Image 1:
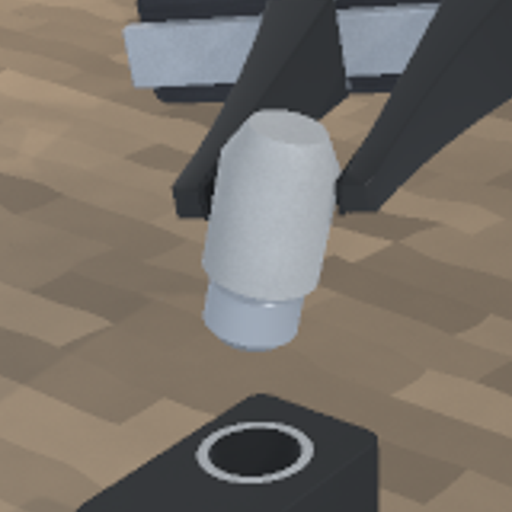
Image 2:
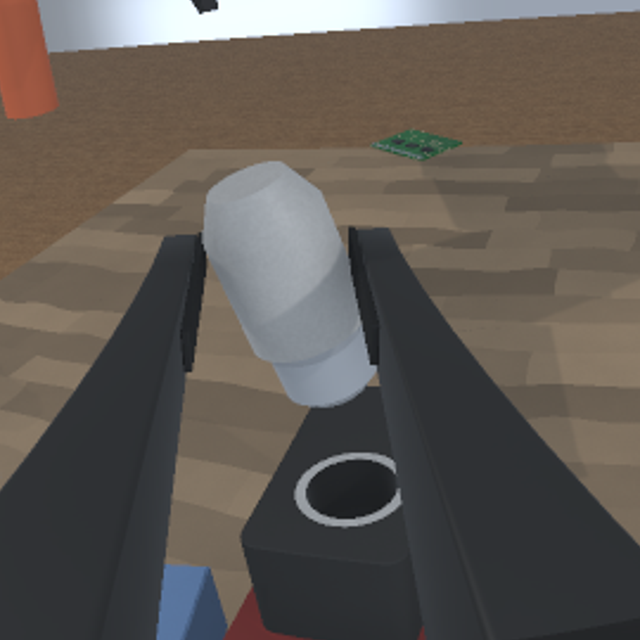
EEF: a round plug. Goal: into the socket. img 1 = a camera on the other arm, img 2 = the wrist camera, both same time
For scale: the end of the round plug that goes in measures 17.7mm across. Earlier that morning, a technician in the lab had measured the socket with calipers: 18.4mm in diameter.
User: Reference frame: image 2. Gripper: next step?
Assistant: Tilt the round plug's top 13° right, pivoting on its lower end. Then slide it straight in.
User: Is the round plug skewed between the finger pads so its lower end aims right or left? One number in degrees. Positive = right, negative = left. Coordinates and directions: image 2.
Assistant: +20
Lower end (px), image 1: [248, 334]
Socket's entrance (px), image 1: [255, 451]
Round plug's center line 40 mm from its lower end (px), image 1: [285, 142]
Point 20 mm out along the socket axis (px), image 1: [250, 361]
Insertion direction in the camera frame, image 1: [0.01, 0.90, 0.43]
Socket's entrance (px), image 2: [351, 488]
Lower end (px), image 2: [337, 385]
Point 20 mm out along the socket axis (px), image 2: [339, 409]
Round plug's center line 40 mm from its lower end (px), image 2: [252, 197]
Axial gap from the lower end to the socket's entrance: 25.6 mm
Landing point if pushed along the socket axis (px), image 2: [352, 488]
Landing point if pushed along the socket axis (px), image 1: [254, 451]
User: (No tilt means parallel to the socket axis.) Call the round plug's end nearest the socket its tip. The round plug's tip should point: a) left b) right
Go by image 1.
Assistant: b
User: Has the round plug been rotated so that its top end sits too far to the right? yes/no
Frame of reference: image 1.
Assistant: yes
